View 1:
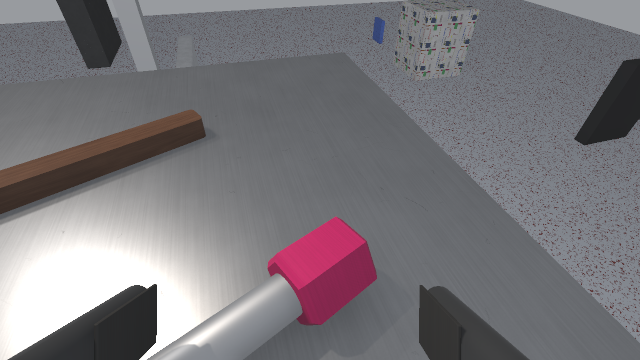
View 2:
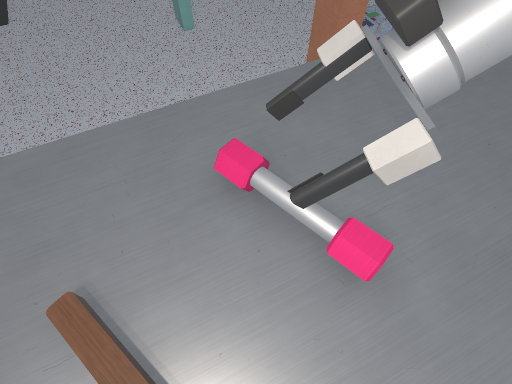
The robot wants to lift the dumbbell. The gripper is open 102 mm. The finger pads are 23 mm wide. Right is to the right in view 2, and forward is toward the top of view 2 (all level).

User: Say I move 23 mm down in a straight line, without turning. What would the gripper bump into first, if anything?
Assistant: The dumbbell
